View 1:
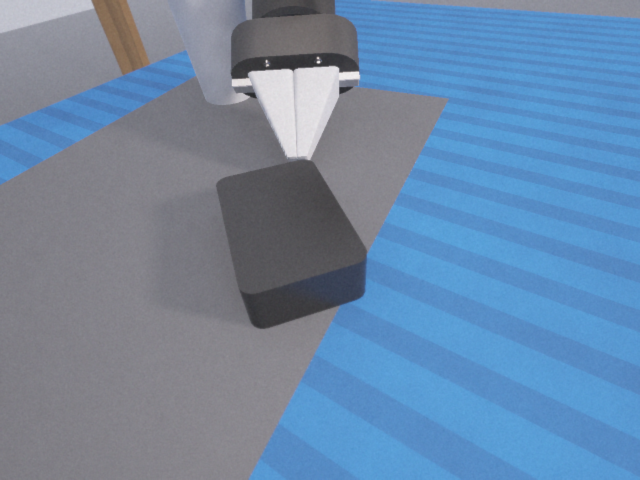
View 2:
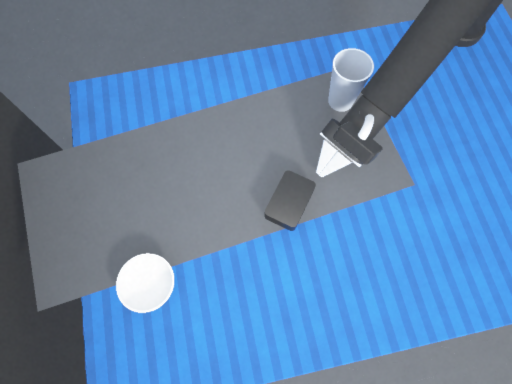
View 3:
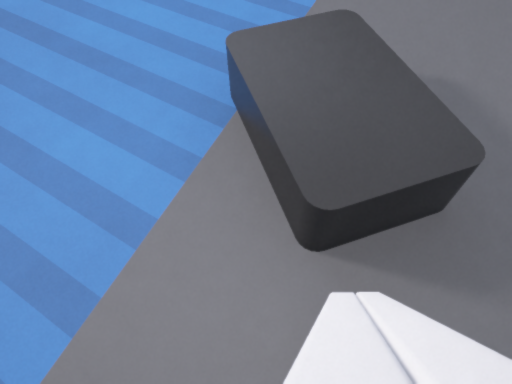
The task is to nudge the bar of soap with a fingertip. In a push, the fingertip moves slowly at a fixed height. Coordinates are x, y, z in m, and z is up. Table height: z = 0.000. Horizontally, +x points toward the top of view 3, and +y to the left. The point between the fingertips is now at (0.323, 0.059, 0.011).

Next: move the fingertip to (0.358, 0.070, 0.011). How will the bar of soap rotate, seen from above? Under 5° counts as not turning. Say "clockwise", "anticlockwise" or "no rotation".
clockwise

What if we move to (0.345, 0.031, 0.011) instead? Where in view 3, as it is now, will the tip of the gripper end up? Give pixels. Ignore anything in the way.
(434, 240)

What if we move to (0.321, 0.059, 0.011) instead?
(354, 320)
